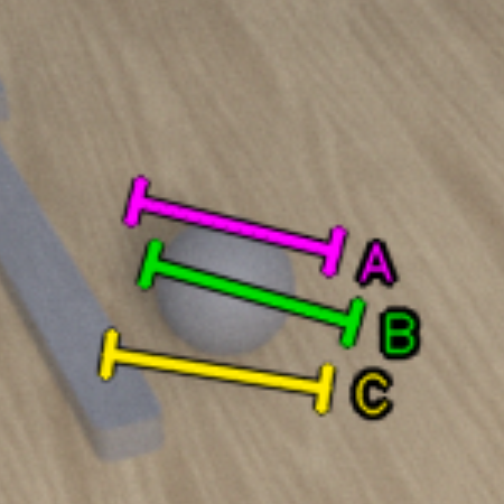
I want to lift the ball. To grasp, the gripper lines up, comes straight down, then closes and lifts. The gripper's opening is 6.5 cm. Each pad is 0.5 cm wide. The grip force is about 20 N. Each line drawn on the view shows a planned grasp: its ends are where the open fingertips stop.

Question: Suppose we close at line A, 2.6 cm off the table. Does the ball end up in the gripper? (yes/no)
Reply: no
